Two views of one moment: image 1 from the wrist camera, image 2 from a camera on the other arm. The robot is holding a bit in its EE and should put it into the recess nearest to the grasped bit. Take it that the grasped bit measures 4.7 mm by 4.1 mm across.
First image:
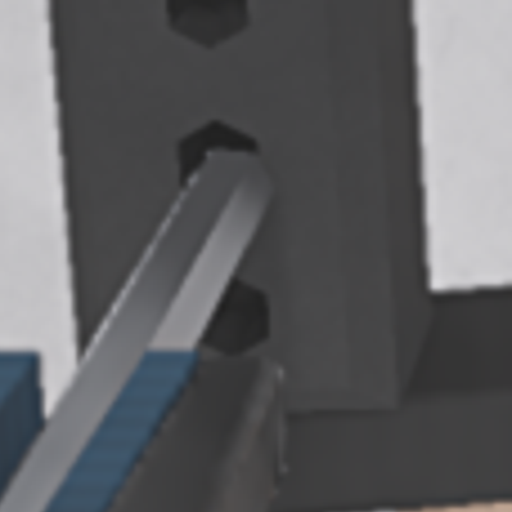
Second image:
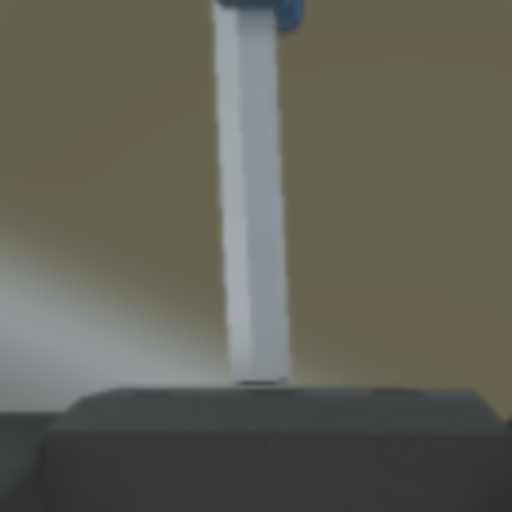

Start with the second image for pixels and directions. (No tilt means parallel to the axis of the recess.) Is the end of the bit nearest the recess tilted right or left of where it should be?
right

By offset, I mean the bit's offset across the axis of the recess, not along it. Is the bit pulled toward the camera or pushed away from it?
pulled

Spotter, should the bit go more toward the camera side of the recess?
No

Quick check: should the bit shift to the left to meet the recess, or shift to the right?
It should shift to the right.

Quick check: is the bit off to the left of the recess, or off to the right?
It's off to the left.

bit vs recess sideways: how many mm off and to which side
1.1 mm, left
